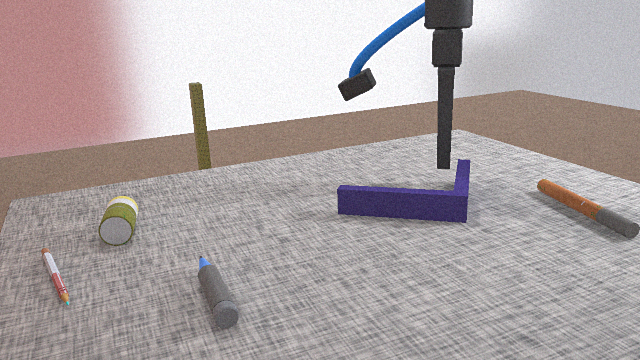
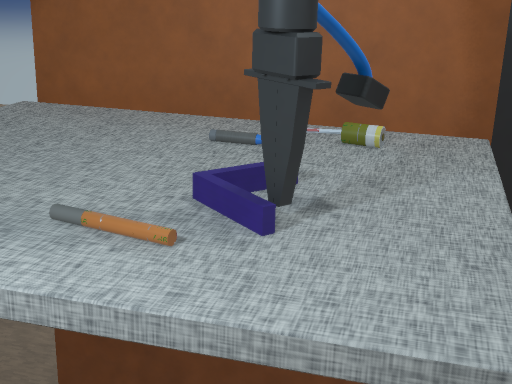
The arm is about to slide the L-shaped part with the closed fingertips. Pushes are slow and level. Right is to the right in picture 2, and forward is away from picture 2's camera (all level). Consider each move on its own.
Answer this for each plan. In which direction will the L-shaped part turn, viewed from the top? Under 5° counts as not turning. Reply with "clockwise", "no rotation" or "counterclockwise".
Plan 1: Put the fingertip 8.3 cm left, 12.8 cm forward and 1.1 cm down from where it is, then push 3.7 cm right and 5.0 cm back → no rotation
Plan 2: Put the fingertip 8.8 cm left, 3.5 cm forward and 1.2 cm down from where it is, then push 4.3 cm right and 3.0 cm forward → no rotation
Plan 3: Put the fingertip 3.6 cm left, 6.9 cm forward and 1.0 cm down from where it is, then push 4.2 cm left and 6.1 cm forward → no rotation
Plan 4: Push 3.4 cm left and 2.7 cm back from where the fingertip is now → clockwise
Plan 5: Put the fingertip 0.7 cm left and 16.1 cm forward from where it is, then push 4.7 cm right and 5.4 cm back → clockwise
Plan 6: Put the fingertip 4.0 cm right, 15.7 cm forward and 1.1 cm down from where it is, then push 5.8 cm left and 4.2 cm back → counterclockwise
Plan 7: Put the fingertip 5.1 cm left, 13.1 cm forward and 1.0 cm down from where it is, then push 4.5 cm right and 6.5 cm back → clockwise
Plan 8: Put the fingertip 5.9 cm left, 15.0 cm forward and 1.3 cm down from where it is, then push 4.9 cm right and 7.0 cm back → clockwise
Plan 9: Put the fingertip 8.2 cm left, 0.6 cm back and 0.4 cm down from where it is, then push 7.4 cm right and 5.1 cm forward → counterclockwise
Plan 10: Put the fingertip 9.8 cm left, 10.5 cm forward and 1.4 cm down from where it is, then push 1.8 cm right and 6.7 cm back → counterclockwise
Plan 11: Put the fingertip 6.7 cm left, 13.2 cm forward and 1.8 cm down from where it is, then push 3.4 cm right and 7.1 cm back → no rotation
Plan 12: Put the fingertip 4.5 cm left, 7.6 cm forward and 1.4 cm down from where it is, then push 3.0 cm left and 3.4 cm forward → no rotation
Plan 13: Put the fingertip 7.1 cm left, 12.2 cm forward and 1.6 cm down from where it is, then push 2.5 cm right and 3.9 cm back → no rotation
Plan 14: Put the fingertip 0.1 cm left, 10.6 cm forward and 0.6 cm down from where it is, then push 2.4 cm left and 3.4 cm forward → counterclockwise
